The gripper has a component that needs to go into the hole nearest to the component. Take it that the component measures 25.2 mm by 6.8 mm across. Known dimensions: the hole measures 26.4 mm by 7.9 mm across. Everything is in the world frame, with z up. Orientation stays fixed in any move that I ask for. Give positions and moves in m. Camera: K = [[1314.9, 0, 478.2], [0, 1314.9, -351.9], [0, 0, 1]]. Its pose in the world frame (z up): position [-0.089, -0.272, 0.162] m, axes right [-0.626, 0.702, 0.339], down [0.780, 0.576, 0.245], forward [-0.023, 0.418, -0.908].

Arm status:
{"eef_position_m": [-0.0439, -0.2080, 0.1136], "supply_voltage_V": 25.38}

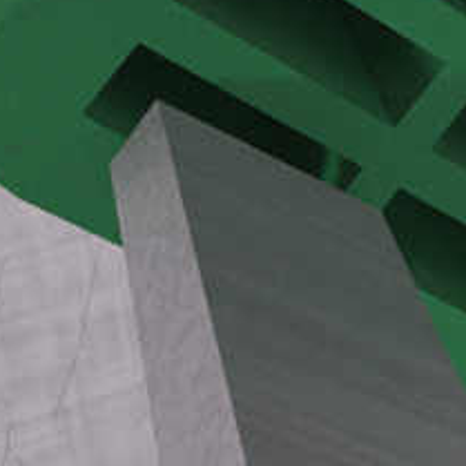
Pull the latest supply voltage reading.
25.38 V

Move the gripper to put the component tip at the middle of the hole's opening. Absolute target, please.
[-0.0451, -0.2108, 0.1104]
